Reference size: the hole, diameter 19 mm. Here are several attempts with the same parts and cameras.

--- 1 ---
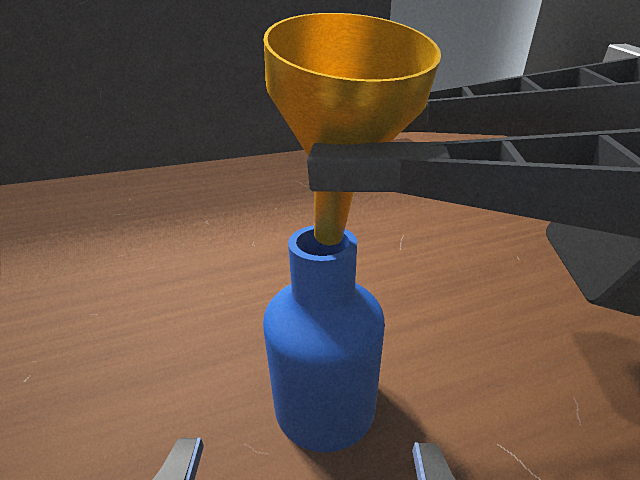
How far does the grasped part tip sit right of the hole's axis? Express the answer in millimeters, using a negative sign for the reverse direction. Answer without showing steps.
2.2

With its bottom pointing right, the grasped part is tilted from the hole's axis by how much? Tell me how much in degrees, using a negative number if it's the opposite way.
-4.8

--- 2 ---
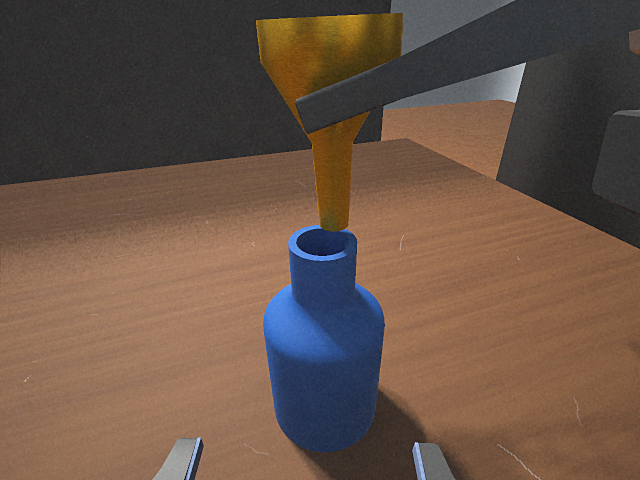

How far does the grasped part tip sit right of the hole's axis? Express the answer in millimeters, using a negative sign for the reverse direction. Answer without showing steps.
4.1

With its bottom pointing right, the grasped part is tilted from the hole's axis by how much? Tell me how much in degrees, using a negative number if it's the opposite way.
1.4
